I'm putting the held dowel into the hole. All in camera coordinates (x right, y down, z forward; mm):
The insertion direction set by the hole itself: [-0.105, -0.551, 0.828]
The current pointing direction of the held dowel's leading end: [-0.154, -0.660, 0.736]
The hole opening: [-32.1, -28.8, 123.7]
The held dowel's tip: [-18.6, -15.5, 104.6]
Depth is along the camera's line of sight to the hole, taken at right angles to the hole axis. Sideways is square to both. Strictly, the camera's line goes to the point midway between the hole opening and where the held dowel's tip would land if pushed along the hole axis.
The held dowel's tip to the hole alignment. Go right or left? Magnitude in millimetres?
left, 11 mm
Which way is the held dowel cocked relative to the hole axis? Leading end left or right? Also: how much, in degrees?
left, 5°
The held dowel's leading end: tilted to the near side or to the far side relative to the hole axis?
near side
